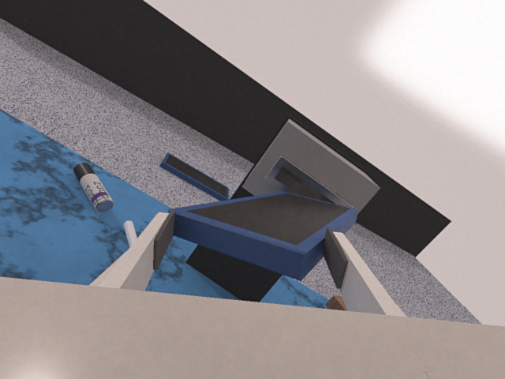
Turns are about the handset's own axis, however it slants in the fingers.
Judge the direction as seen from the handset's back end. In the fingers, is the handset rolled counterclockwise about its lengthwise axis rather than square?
No
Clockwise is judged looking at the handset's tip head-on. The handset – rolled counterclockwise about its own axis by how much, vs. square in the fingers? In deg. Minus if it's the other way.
3
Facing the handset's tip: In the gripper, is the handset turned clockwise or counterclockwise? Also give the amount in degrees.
Counterclockwise, 3°
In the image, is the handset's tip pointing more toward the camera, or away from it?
Away
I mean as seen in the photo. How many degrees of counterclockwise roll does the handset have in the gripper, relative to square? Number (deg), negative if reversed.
-3
